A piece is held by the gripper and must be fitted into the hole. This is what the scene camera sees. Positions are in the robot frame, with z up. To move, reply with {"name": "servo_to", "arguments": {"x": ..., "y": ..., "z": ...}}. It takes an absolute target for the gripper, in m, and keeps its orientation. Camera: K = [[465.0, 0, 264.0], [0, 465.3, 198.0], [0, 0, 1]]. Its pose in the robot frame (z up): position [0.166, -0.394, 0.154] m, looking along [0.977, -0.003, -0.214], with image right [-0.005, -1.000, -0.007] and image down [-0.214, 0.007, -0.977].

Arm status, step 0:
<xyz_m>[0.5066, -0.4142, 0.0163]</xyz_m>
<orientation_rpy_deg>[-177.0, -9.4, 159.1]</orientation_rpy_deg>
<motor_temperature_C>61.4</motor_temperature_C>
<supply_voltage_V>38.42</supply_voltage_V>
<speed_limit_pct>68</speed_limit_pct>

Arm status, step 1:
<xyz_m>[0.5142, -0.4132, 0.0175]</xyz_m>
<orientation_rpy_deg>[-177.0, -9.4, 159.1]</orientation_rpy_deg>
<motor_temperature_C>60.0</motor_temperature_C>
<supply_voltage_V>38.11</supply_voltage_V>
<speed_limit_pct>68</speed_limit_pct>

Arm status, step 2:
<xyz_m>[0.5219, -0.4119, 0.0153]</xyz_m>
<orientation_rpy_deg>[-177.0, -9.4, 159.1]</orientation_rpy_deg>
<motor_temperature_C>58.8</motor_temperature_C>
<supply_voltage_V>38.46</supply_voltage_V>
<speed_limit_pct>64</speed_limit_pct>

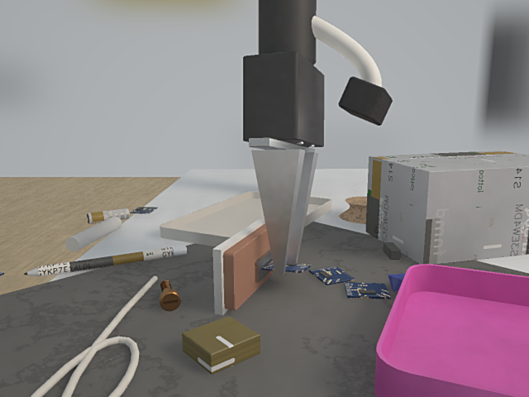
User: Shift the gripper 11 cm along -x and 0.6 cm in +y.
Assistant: {"name": "servo_to", "arguments": {"x": 0.4119, "y": -0.4059, "z": 0.0153}}
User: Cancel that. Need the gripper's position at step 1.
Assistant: [0.5142, -0.4132, 0.0175]
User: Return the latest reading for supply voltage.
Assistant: 38.46 V
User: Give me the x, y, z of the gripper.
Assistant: [0.5219, -0.4119, 0.0153]
